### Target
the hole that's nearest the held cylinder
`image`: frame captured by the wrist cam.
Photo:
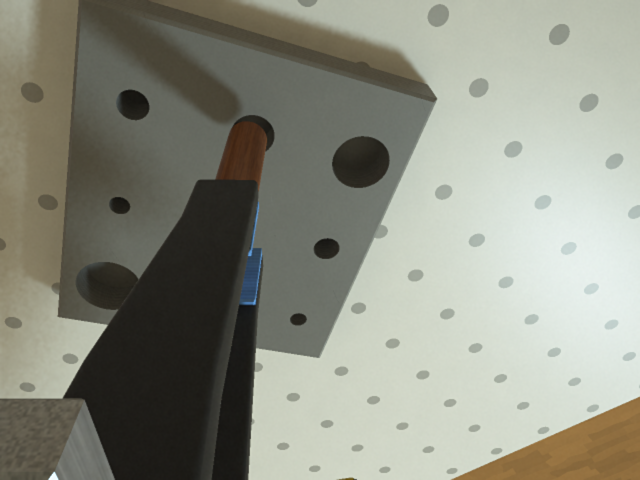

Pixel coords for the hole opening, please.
(252, 135)
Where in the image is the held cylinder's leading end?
(247, 139)
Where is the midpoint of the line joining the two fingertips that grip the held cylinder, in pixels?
(231, 227)
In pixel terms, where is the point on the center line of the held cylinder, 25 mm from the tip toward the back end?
(240, 169)
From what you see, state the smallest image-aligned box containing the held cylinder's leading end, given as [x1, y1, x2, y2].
[228, 121, 266, 156]
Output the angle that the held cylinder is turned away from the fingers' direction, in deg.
0°
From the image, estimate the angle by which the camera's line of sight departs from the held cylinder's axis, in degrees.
26°
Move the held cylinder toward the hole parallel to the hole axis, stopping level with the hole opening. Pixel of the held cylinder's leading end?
(248, 127)
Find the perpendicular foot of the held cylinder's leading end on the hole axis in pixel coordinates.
(252, 147)
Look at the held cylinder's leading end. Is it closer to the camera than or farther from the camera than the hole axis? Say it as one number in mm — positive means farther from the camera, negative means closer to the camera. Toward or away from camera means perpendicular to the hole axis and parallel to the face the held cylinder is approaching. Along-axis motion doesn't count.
-3
